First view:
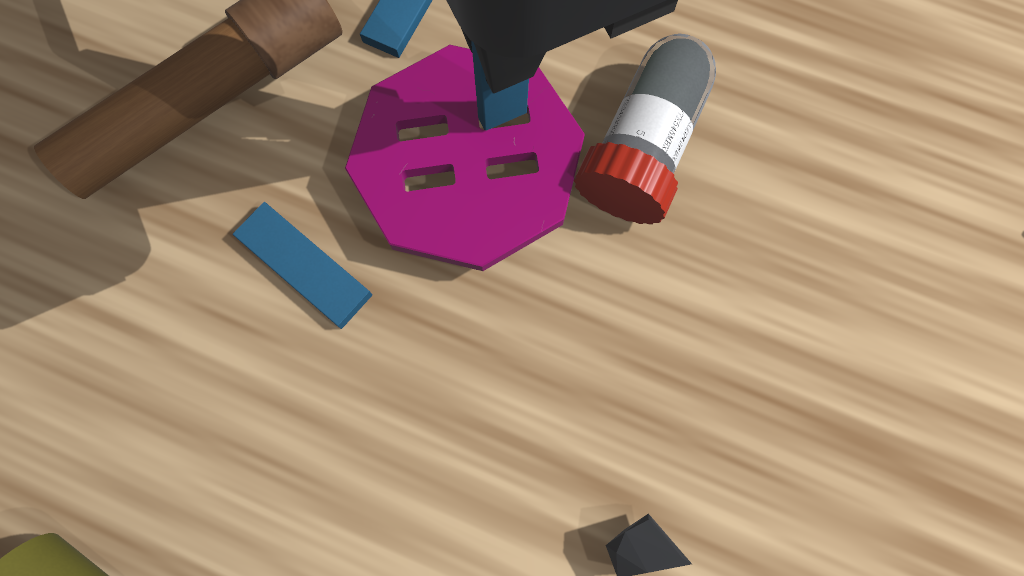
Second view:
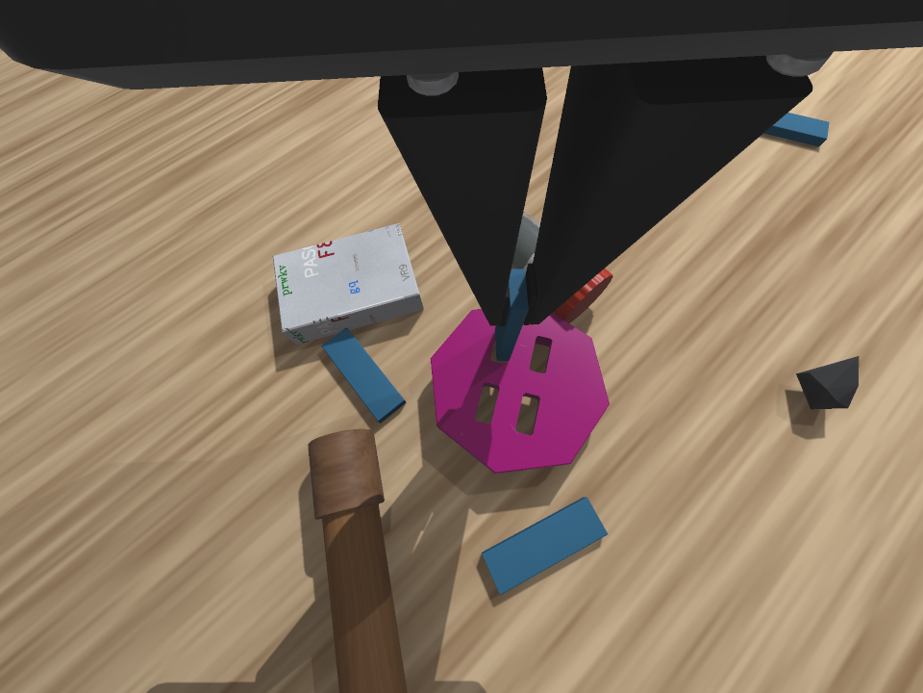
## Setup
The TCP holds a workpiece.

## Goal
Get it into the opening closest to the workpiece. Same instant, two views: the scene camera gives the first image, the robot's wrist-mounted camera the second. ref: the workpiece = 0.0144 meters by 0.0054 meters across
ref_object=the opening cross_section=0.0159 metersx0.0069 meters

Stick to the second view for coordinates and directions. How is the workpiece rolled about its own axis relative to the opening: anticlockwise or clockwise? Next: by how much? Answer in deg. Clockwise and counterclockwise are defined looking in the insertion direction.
Anticlockwise, 17°

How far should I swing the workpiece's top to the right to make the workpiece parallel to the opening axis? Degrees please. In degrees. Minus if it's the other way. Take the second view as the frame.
-2

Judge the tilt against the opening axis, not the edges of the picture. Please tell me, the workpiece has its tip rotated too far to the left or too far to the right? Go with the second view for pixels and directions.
Too far to the left.

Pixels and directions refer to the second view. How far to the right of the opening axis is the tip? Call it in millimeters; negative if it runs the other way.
0.0

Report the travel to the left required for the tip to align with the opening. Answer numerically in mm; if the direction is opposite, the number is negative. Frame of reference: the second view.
0.0

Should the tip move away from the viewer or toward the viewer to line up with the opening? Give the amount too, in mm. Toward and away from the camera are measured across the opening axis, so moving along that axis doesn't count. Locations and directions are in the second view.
Away, 0.4 mm
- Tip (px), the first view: x=502, y=114
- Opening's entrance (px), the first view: x=504, y=116
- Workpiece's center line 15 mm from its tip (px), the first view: x=502, y=91
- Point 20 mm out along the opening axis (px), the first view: x=502, y=82
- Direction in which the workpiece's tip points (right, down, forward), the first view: [-0.01, 0.20, 0.98]
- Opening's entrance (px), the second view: x=502, y=344
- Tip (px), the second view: x=502, y=344
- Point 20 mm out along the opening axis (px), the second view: x=505, y=325
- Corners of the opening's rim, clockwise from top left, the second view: x=498, y=326, x=514, y=329, x=505, y=364, x=489, y=360
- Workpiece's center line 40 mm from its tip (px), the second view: x=515, y=298
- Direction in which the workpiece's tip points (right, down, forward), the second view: [0.00, 0.36, 0.93]
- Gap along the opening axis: 1.3 mm
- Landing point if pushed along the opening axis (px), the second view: x=501, y=345
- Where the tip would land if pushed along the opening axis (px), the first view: x=502, y=116

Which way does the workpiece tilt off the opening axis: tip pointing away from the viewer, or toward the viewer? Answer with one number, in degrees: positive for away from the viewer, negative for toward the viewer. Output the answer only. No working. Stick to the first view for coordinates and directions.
2

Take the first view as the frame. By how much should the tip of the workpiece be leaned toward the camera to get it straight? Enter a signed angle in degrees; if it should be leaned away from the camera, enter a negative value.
2°
